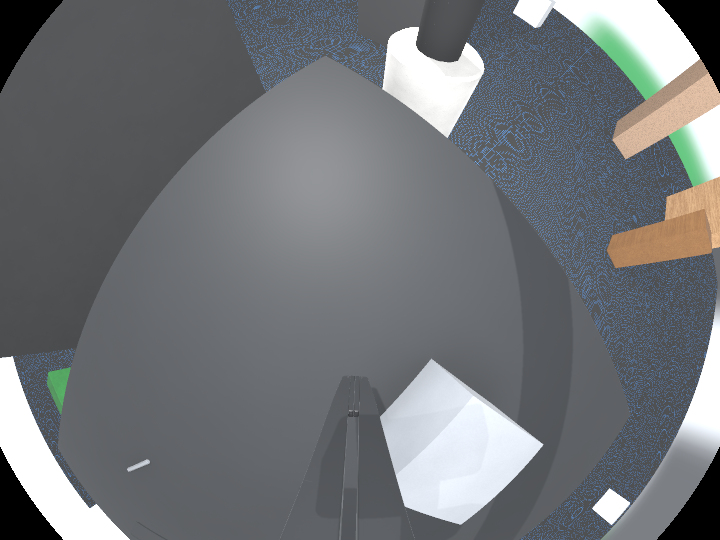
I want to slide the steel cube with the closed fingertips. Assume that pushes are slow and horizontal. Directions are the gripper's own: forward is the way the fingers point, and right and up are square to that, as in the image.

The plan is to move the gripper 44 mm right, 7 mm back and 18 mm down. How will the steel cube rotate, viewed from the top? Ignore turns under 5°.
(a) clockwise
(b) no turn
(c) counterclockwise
a
